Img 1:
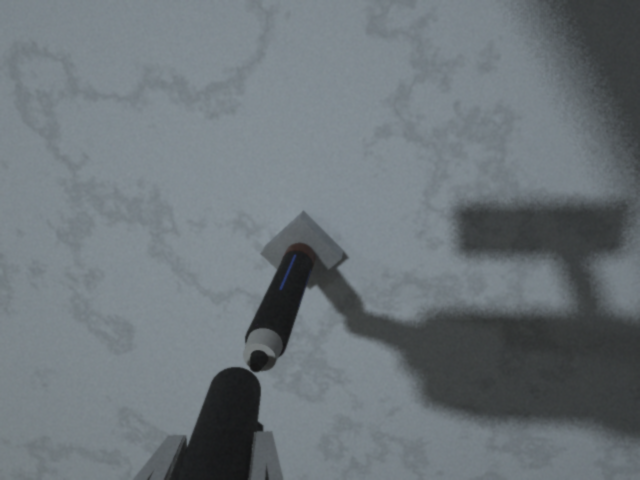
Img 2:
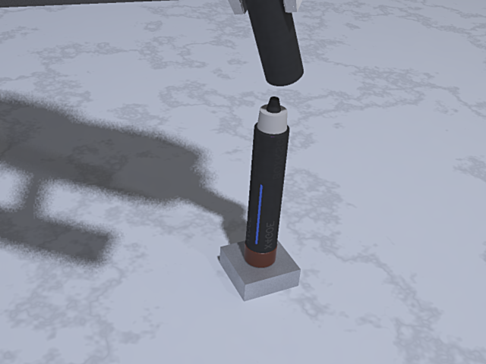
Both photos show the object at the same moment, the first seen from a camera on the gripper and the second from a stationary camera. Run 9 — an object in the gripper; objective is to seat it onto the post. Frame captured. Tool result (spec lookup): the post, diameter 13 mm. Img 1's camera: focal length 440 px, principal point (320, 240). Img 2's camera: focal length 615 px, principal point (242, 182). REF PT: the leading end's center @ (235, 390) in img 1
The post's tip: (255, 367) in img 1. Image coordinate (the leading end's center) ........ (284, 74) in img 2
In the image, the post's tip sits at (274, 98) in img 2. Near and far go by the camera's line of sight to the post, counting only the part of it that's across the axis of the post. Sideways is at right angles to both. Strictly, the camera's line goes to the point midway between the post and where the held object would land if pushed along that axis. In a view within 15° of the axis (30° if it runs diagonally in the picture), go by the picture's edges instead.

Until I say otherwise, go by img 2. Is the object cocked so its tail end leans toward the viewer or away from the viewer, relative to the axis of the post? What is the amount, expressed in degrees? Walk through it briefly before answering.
If it were straight, the object would be seen about 67° from end-on
It's seen about 55° from end-on
Its tail end leans 67 - 55 = 12° toward the viewer, so its leading end points away from the viewer
Answer: Toward, 12 degrees
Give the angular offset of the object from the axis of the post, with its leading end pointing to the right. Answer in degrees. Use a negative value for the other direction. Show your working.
Leading end at (284, 74)
30 mm back along its center line: (269, 10)
If it were straight, that would be at (292, 1)
The difference has a component of 21.5 px to the left
At about 2.65 px/mm, that's 21.5 / 2.65 = 8.1 mm
Its tail end leans asin(8.1 / 30) = 16° that way, so its leading end points to the right
Answer: 16
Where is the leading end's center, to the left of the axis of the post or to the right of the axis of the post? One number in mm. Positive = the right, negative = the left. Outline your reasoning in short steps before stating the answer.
Leading end at (284, 74), post at (274, 98)
Gap along the axis ≈ 11.3 mm
Pushed straight on, it lands at (282, 99)
Its miss has a component of 7.6 px to the right
Scale that way ≈ 2.39 px/mm
Offset = 7.6 / 2.39 = 3.2 mm
Answer: 3.2
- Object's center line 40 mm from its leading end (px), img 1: (215, 473)
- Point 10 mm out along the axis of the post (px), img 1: (246, 388)
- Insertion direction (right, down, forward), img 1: [0.13, -0.39, 0.91]
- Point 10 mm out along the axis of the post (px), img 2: (276, 76)
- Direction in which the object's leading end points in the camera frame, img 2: [0.24, 0.69, 0.69]
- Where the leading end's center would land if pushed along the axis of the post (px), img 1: (245, 367)
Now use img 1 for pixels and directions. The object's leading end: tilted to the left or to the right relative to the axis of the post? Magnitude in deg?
Left, 5 degrees
